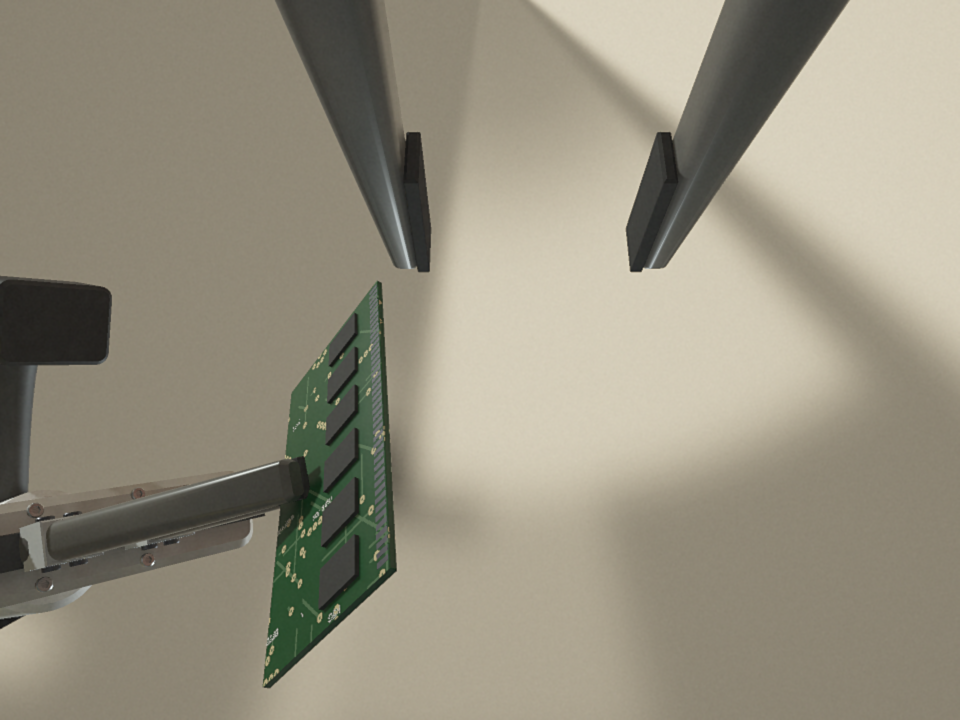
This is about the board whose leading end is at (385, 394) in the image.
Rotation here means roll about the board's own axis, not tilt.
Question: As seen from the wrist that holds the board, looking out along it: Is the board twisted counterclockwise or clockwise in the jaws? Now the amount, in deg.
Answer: 31° counterclockwise

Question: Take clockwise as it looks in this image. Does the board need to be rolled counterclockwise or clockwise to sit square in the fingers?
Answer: Counterclockwise

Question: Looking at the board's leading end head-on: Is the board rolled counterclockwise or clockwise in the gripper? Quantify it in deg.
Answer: 31° clockwise

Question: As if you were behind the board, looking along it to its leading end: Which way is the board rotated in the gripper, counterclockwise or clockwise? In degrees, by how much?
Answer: 31° counterclockwise
